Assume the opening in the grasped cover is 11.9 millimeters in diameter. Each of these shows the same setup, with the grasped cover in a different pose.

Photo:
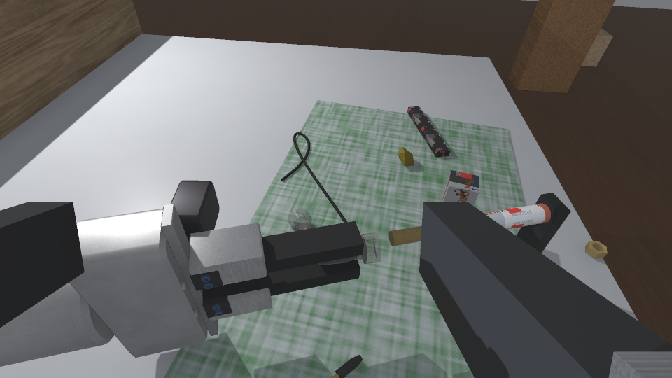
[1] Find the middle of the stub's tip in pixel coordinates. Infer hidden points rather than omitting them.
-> x=391, y=238

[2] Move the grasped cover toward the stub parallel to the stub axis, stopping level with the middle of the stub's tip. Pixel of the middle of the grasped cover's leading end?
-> x=391, y=244

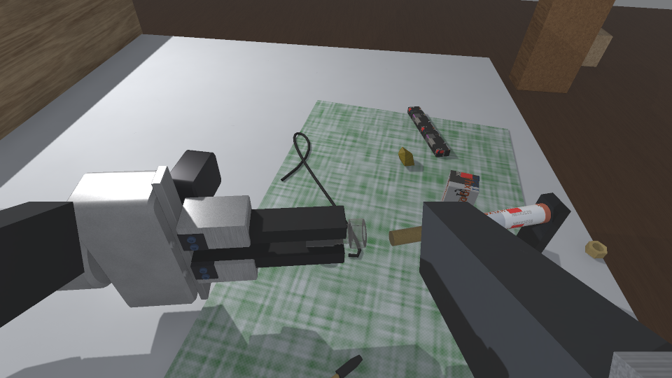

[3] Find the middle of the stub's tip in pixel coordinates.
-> x=391, y=238

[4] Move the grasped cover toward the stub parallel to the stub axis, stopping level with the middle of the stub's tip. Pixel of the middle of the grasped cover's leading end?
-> x=387, y=229

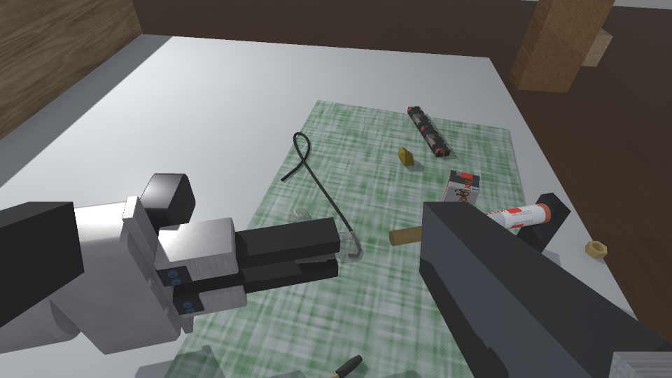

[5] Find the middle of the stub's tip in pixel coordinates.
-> x=391, y=238

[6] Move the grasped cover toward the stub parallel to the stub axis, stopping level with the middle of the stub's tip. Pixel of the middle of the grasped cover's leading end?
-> x=391, y=240

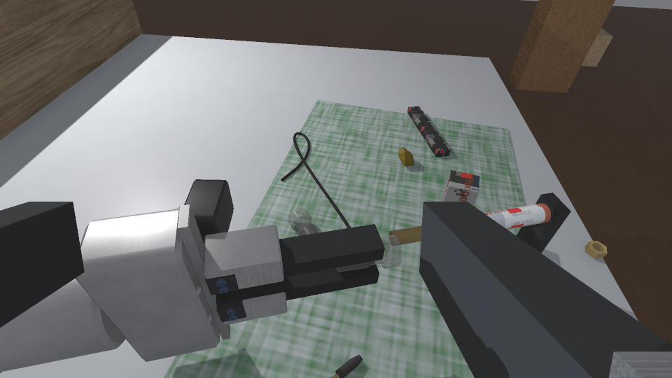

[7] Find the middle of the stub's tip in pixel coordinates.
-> x=391, y=238

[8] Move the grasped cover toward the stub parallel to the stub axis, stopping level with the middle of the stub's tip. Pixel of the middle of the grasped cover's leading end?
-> x=396, y=250

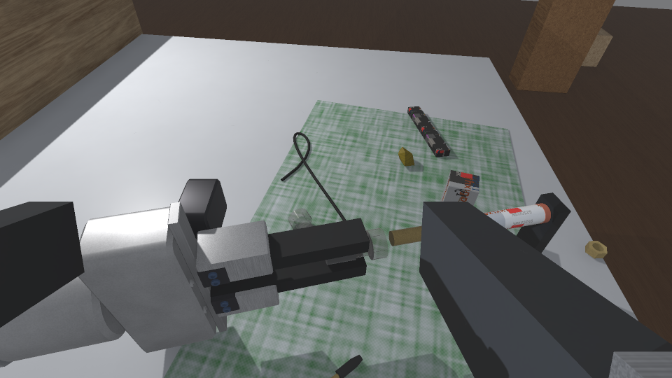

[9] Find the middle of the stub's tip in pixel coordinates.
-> x=391, y=238

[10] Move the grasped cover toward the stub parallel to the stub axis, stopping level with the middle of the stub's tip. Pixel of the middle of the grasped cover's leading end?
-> x=390, y=241

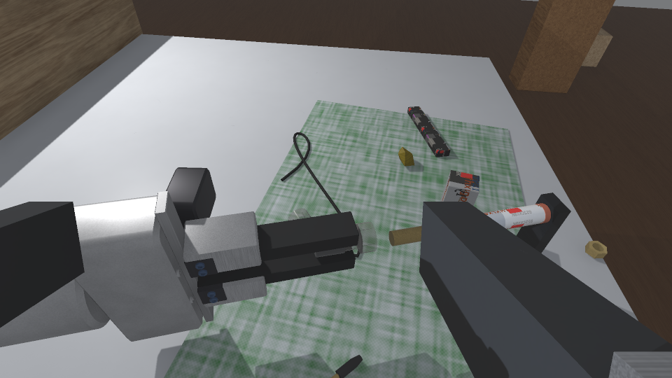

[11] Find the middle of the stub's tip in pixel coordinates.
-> x=391, y=238

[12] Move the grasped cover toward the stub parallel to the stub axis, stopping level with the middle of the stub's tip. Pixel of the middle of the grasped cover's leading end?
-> x=389, y=233

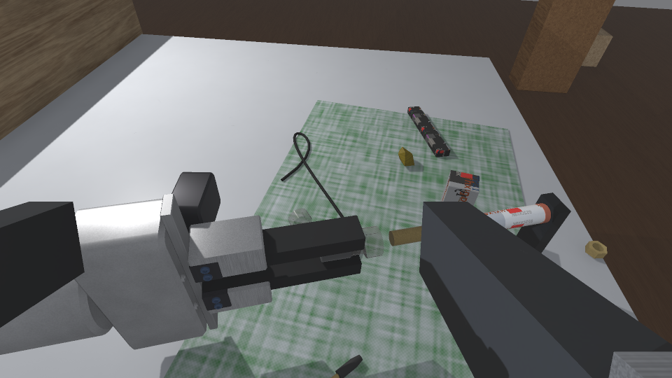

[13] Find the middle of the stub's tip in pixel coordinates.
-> x=391, y=238

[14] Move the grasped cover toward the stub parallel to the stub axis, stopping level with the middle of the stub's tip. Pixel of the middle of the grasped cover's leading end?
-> x=391, y=238

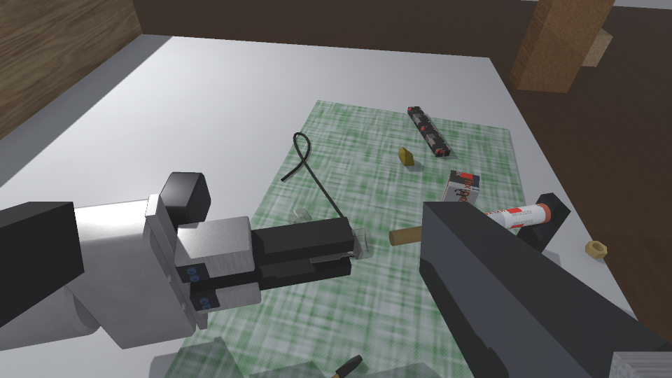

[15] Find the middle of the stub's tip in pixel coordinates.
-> x=391, y=238

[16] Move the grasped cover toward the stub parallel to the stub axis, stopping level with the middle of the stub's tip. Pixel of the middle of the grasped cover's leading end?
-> x=391, y=238
